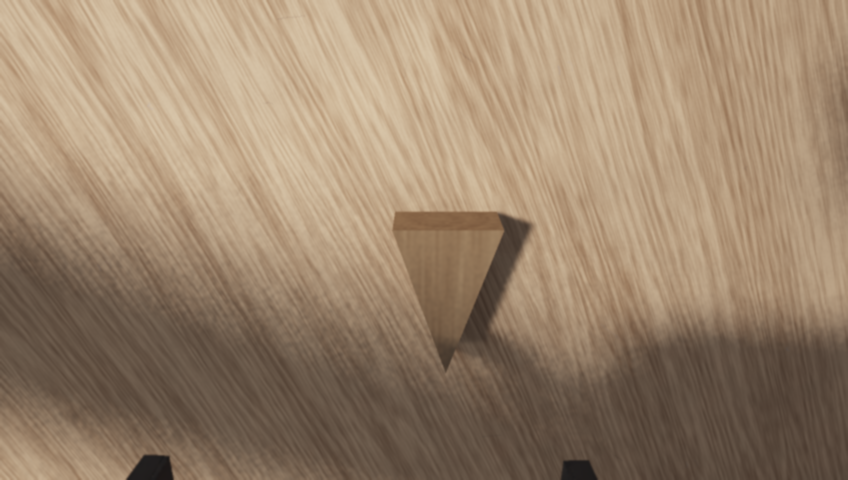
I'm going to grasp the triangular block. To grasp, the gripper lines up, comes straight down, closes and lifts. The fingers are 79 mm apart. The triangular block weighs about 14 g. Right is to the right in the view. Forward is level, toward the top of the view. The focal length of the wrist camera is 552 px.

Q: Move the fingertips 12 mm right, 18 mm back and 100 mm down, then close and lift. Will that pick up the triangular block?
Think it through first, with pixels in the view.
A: Open fingertips: [322, 309] and [527, 312]
Their height above the table: 9 mm
Way in: clear.
The fingers overlap it by 11 mm from their tips.
Width at the pads: 15 mm
Once gripped, the pads press on it about 20° from head-on.
Weight: about 14 g
Center of mass: [446, 269], 18 mm horizontally from the middle of where it's gripped
The pads can hold that.
Answer: Yes

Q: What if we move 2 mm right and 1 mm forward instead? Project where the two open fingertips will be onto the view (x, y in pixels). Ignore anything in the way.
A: [182, 467] and [571, 472]
